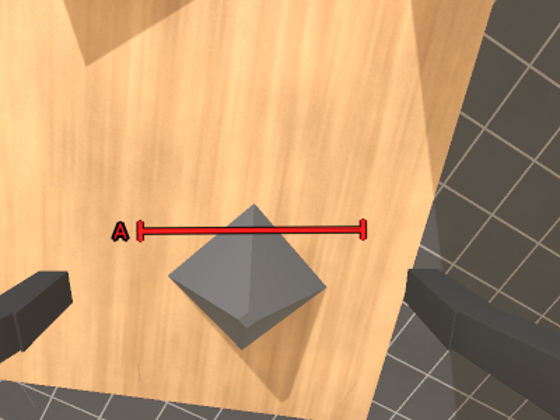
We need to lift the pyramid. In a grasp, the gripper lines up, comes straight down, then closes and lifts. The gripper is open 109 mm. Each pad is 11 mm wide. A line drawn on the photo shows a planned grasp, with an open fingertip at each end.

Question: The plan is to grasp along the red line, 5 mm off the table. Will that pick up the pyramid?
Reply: No.
